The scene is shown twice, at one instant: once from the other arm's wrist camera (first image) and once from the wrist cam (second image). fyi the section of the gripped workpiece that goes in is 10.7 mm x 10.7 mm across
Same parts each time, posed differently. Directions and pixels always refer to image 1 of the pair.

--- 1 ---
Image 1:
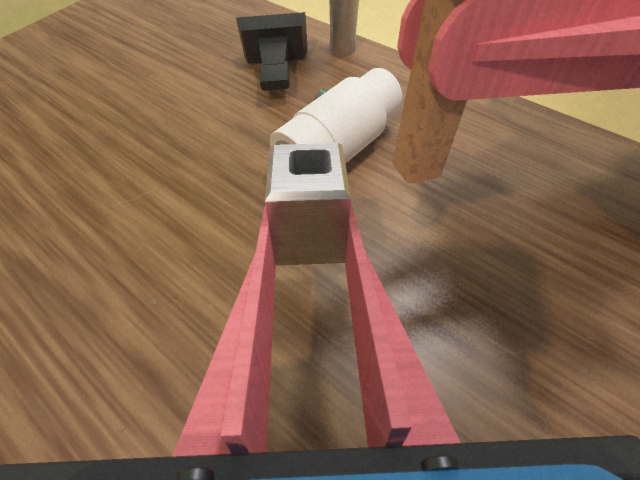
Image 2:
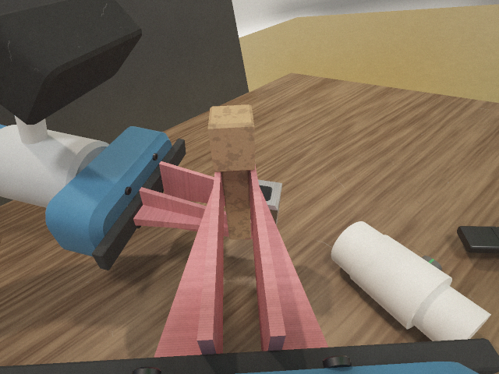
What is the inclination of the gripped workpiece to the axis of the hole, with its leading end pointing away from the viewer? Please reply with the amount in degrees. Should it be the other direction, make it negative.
2
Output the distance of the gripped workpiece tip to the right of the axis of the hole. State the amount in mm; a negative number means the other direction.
30
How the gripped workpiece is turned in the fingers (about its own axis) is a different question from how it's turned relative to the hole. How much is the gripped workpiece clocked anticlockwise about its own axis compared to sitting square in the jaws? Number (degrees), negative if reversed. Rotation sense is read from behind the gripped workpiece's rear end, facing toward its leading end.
0
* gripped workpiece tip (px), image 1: [416, 168]

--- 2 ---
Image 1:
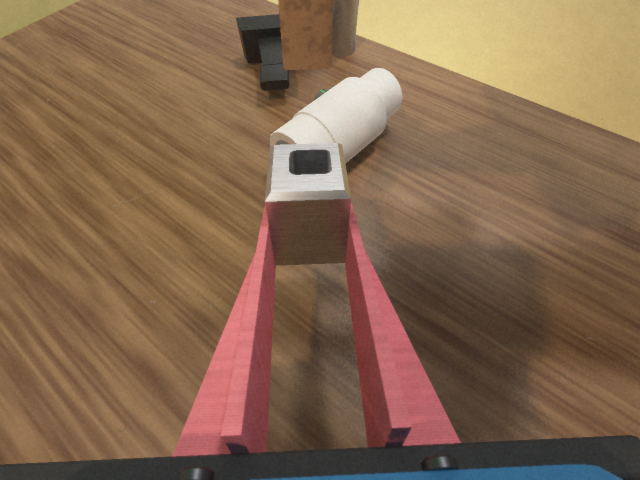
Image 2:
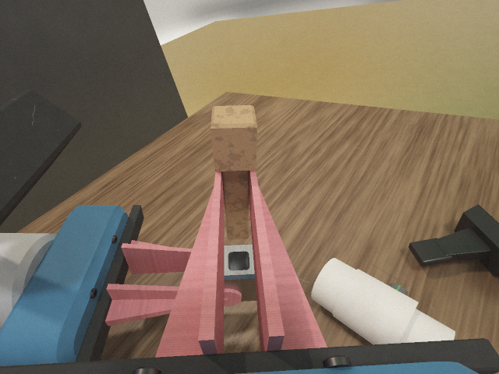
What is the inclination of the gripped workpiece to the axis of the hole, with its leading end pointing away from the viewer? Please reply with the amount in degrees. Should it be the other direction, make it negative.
0
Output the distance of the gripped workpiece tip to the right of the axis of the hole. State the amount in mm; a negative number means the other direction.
0
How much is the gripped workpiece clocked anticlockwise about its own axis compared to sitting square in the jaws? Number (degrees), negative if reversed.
0
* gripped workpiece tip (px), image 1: [307, 60]

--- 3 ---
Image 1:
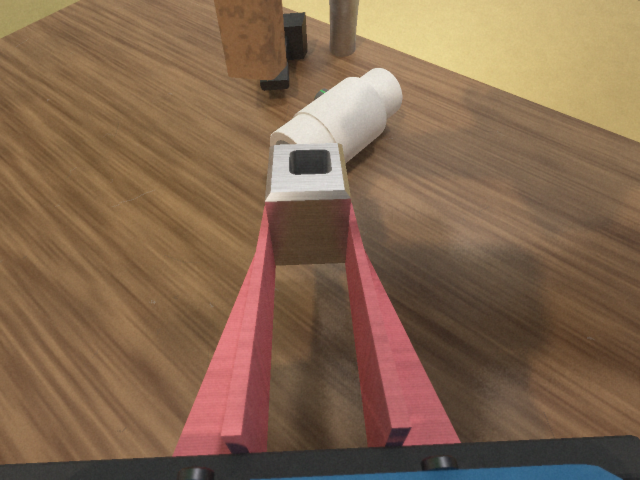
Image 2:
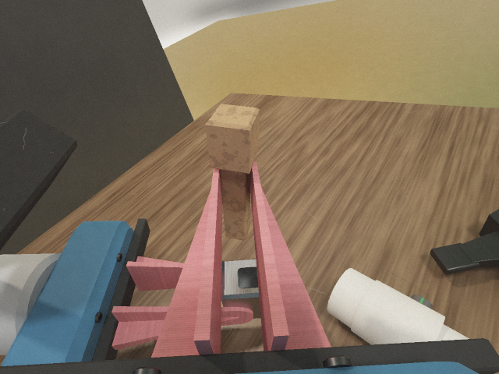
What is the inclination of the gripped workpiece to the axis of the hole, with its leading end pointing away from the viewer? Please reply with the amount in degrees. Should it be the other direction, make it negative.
-3
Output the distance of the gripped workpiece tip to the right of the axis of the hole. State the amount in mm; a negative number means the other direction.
-11
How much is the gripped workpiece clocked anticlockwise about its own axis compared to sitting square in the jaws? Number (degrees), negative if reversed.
-17
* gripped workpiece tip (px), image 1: [258, 70]
